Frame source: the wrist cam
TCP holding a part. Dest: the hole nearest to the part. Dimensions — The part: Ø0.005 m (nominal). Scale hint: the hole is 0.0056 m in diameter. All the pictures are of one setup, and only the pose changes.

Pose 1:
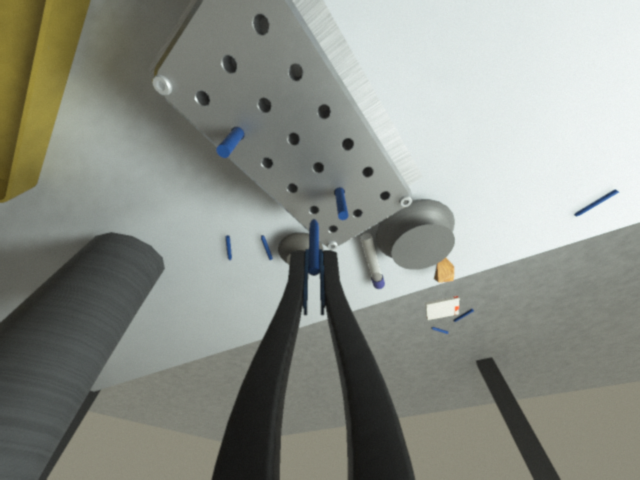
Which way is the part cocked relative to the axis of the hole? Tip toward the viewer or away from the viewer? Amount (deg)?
0.0°
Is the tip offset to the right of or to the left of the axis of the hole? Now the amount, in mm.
0.0 mm
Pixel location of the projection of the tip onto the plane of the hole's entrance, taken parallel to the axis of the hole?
x=314, y=210

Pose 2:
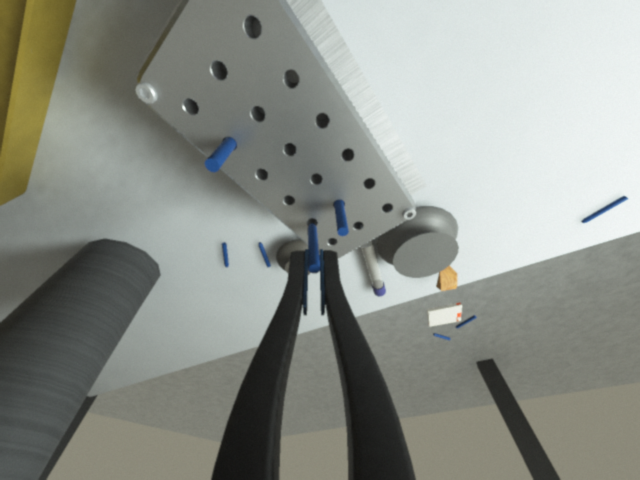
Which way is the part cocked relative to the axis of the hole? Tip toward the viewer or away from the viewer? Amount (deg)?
Away, 7.1°
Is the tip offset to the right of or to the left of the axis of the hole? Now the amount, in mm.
0.0 mm
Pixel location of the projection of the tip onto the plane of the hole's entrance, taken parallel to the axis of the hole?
x=312, y=225
